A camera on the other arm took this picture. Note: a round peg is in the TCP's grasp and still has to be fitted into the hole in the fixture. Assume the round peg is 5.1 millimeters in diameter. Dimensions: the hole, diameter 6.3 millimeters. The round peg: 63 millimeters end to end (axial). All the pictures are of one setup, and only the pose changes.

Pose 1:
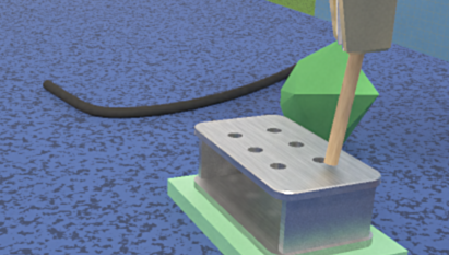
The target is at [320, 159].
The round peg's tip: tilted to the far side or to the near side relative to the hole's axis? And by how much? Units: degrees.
near side, 4°
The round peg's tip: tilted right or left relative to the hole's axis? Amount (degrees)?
left, 7°
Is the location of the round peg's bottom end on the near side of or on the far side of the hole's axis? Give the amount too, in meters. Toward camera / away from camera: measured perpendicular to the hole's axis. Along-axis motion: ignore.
near side, 0.007 m

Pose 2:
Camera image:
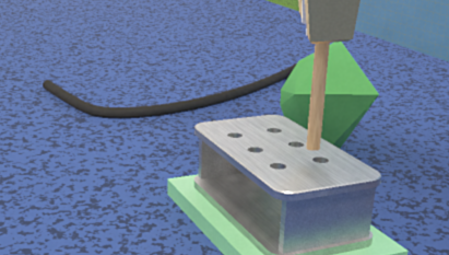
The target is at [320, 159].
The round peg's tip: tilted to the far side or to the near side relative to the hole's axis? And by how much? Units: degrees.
near side, 1°
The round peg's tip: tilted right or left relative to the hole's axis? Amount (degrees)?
0°
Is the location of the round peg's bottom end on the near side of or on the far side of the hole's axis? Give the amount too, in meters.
near side, 0.001 m

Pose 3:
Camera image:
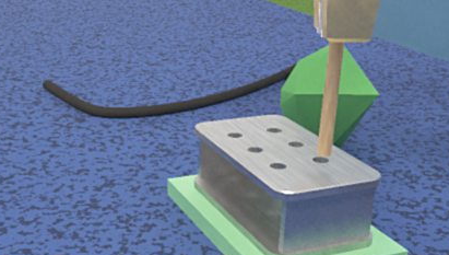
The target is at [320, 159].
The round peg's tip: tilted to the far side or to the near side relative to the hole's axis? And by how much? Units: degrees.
far side, 4°
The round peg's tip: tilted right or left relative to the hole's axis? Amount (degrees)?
left, 1°
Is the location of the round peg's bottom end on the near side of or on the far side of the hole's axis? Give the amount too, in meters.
near side, 0.007 m

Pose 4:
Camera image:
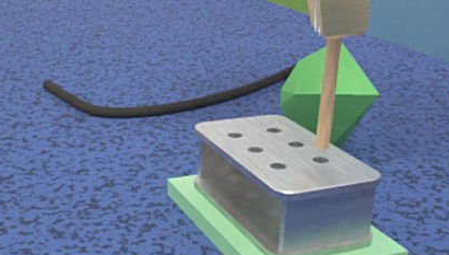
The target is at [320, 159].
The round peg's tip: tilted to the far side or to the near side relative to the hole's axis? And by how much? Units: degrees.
far side, 3°
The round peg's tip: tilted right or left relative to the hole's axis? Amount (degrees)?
left, 1°
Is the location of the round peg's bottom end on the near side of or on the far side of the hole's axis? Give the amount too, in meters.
0.000 m

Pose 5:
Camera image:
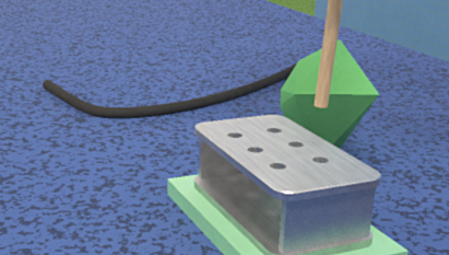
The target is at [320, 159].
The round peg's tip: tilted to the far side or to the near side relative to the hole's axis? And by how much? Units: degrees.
near side, 1°
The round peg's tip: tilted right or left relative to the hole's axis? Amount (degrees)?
left, 2°
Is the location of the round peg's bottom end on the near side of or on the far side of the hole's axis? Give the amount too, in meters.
far side, 0.008 m

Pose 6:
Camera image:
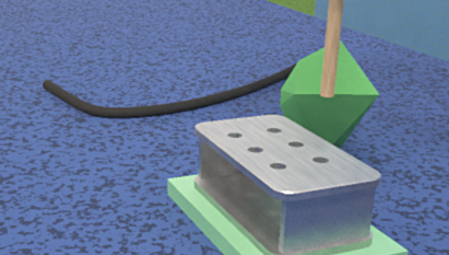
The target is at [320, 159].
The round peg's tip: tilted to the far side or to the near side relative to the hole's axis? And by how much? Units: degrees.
0°
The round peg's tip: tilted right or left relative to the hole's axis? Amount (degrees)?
0°
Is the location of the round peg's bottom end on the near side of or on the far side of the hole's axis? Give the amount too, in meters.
0.000 m

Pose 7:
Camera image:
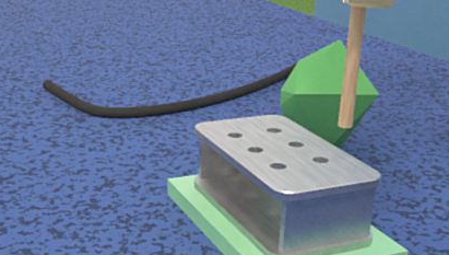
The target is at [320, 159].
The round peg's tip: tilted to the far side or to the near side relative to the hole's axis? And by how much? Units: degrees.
far side, 1°
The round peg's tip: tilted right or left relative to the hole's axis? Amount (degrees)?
0°
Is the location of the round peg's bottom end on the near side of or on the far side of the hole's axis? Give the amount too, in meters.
near side, 0.005 m

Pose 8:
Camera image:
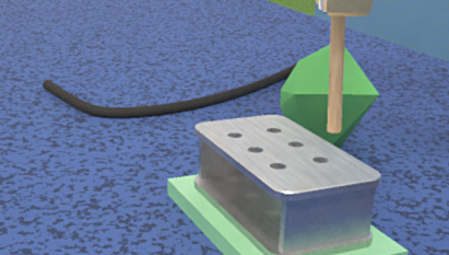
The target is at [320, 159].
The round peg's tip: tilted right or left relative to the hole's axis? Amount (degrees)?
right, 4°
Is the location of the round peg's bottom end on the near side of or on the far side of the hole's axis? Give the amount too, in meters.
far side, 0.001 m
